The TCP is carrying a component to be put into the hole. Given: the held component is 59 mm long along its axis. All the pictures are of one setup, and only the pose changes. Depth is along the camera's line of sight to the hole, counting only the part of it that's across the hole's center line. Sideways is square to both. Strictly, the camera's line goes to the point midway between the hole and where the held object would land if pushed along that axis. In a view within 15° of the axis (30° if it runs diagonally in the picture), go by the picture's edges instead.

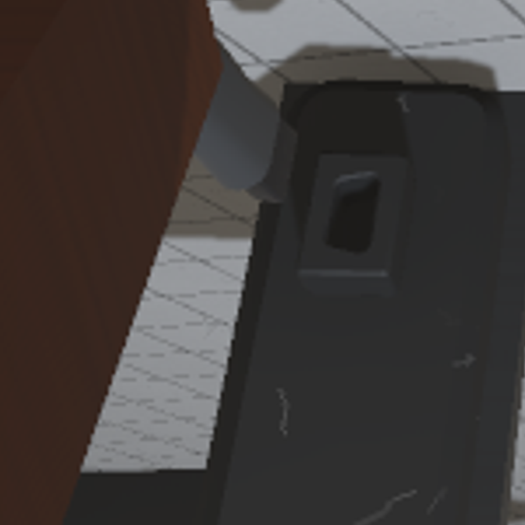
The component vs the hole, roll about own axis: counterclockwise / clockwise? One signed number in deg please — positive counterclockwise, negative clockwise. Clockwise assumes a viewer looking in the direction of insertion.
0
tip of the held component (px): [274, 168]

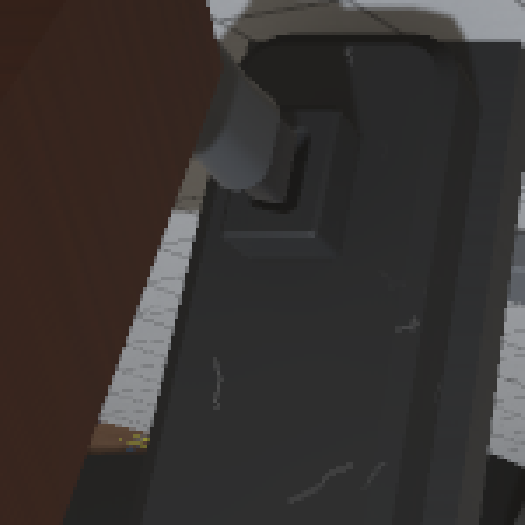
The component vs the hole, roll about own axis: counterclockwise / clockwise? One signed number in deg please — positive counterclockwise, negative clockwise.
0
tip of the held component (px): [274, 168]

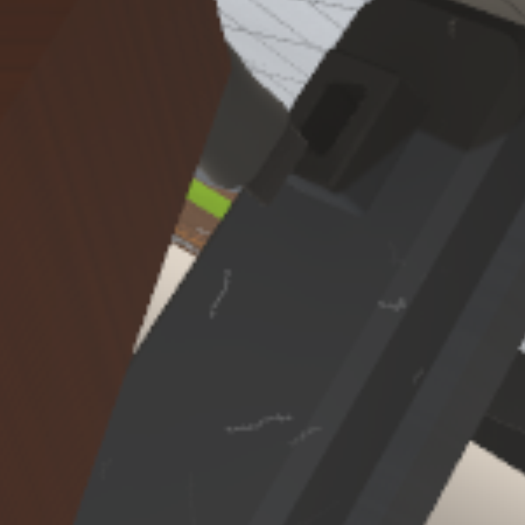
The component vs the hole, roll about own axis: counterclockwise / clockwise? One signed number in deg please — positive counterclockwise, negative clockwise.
0
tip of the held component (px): [274, 168]

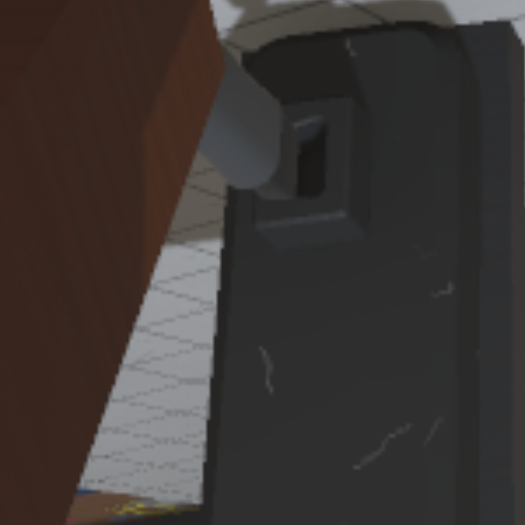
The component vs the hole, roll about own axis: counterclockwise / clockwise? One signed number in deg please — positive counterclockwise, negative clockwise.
0
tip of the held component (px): [280, 167]

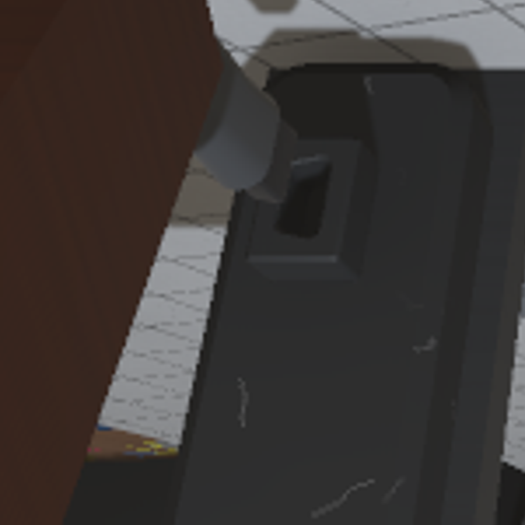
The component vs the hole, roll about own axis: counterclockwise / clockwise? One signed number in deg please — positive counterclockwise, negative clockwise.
0
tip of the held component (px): [274, 168]

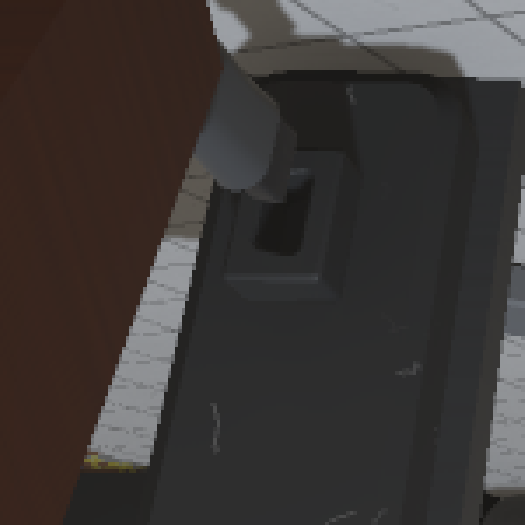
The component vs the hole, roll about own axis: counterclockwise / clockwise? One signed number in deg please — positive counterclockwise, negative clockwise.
-1
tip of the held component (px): [274, 168]

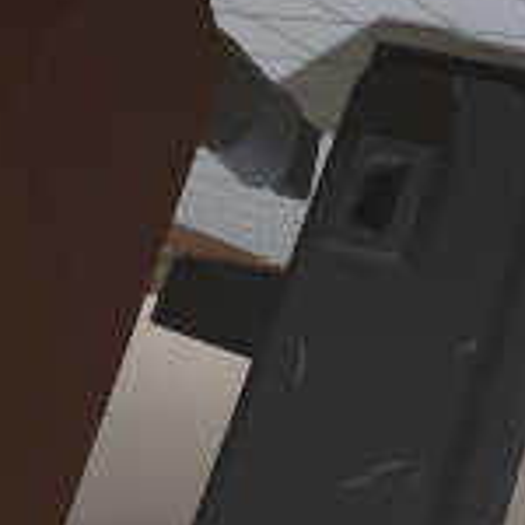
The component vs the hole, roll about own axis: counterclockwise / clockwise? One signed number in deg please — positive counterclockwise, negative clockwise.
11
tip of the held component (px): [299, 166]

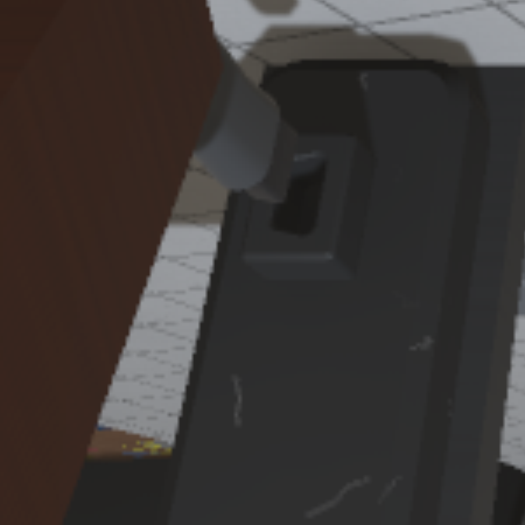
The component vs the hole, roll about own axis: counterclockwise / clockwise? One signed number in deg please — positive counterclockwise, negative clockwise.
0
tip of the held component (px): [274, 168]
